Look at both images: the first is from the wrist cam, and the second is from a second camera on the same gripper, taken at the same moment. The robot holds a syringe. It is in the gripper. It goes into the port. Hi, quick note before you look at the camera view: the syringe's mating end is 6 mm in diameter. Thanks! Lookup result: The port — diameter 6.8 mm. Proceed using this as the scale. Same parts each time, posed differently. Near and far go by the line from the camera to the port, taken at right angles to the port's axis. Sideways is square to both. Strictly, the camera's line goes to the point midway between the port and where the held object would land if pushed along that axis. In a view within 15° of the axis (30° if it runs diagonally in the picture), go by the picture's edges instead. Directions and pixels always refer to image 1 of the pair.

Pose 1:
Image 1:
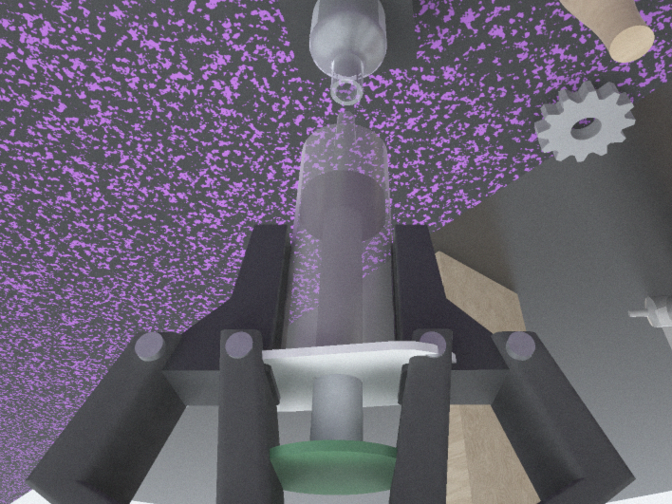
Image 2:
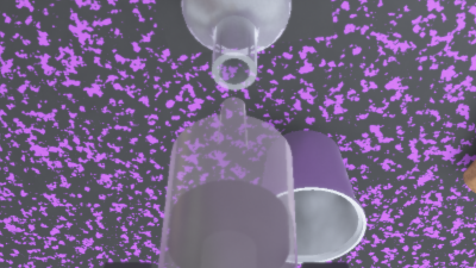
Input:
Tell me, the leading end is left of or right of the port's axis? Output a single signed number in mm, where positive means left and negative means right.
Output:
0.0

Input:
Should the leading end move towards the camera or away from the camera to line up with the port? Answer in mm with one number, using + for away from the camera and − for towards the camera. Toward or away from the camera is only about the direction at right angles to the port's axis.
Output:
0.0

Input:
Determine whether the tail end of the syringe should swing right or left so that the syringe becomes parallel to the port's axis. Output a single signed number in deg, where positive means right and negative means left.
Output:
0

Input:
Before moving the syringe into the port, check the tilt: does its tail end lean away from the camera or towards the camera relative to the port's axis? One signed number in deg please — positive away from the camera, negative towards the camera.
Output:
0
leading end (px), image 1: (346, 117)
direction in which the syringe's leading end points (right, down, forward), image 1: [-0.01, -0.73, 0.68]
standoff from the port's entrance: 11.8 mm

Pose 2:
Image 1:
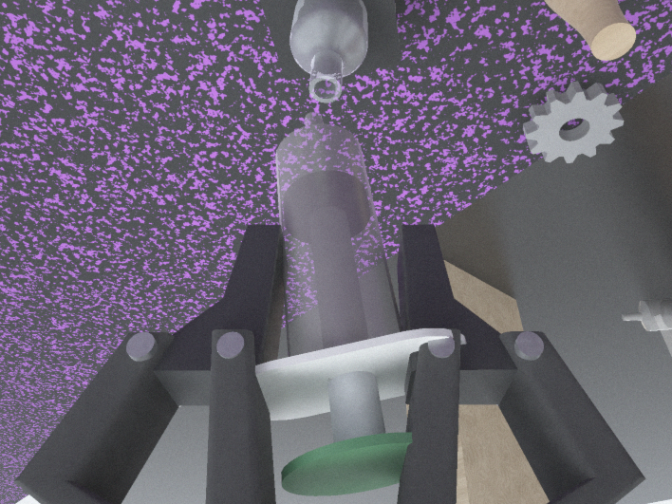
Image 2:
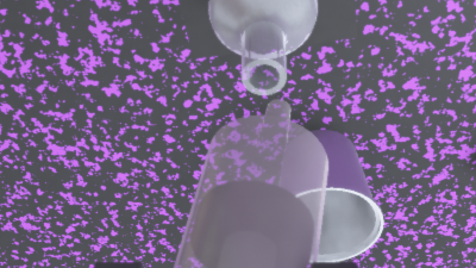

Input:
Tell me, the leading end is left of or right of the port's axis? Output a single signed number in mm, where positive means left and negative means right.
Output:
2.7

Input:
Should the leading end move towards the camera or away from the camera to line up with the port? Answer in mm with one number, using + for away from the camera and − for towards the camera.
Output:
-1.7

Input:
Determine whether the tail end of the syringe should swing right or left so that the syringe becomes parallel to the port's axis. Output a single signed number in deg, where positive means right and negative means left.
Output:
-9
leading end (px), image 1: (313, 118)
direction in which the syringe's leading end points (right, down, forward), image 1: [-0.16, -0.73, 0.67]
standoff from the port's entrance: 11.9 mm

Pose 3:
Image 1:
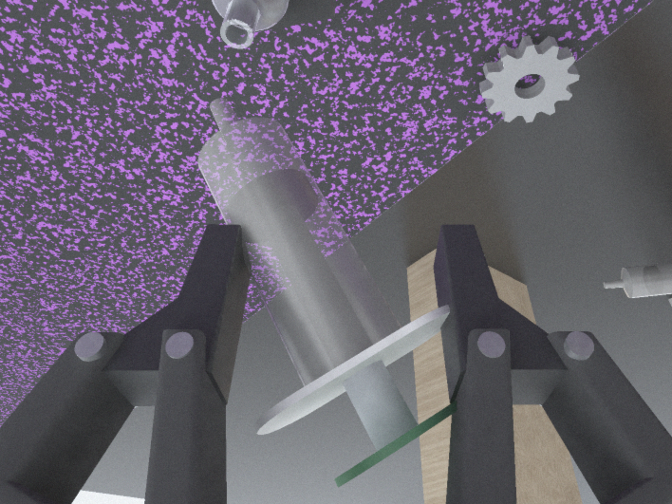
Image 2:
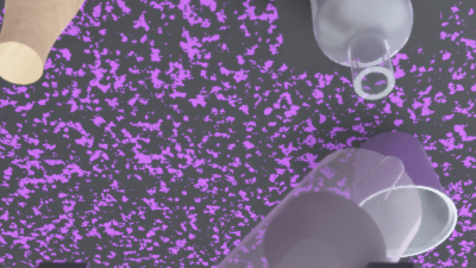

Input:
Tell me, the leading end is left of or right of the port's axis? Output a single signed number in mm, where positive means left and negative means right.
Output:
-0.9

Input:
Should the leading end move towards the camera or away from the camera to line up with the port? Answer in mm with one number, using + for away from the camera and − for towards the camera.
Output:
-2.0

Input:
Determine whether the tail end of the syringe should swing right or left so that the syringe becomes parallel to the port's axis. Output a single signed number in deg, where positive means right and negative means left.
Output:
-32
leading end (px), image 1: (218, 104)
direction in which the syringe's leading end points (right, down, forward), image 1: [-0.49, -0.77, 0.41]
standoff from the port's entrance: 30.8 mm
